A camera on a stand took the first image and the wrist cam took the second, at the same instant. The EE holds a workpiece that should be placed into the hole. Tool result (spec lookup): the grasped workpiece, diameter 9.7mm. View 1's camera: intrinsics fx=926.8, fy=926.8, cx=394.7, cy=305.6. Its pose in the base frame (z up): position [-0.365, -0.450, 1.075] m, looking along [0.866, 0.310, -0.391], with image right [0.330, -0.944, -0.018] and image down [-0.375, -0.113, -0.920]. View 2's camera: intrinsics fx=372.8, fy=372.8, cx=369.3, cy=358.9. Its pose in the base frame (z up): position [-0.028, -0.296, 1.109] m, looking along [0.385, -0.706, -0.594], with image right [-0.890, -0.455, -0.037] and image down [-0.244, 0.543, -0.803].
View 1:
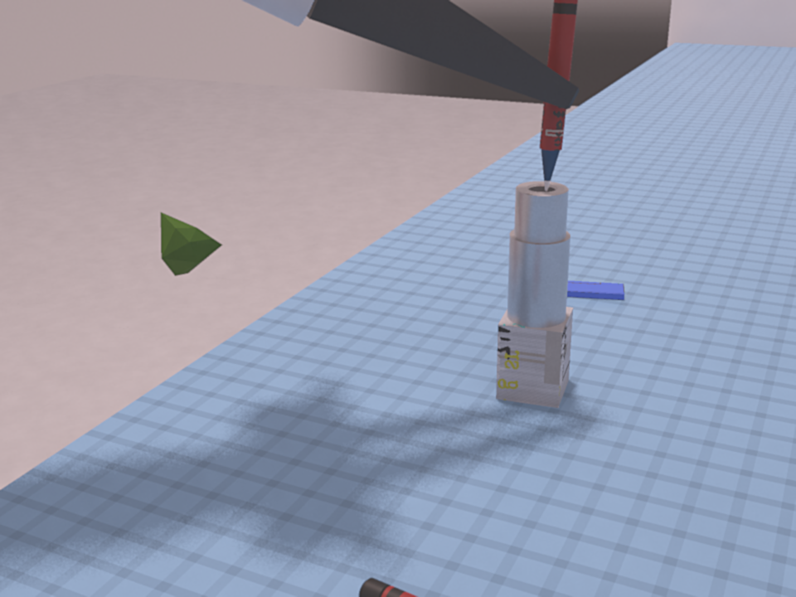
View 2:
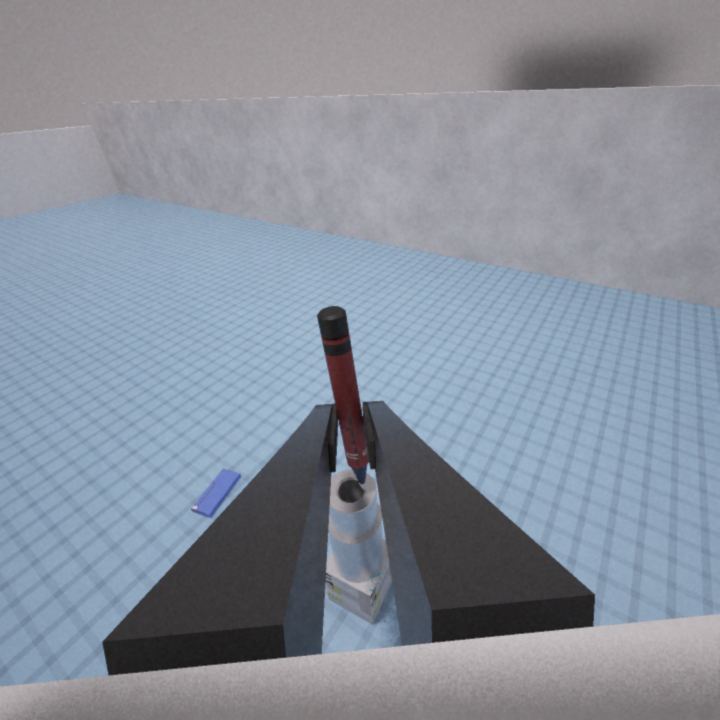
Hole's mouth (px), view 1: [542, 187]
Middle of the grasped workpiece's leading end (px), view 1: [546, 190]
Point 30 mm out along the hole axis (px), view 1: [545, 119]
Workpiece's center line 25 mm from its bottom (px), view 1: [552, 133]
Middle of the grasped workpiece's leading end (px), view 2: [363, 488]
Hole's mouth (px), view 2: [351, 489]
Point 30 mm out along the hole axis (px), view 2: [346, 445]
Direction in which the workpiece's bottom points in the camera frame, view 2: [0.11, 0.84, 0.52]
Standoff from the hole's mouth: 0 mm
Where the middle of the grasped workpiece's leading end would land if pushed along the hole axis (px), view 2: [363, 488]
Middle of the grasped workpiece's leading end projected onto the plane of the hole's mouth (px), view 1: [546, 191]
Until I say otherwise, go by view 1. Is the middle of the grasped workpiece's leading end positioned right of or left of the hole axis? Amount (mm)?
2 mm right
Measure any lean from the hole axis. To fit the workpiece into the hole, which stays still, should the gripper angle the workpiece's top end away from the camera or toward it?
Angle the top end 6 degrees toward the camera.
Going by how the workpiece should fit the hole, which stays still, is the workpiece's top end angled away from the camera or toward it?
The top end is angled 6 degrees away from the camera.
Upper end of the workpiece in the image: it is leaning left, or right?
right
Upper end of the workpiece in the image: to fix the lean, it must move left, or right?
left
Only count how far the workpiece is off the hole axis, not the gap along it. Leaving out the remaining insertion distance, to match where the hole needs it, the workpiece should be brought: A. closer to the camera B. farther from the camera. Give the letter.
B
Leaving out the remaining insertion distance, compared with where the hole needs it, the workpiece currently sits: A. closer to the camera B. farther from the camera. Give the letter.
A
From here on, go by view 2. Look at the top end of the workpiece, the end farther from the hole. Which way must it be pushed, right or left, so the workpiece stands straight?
Right
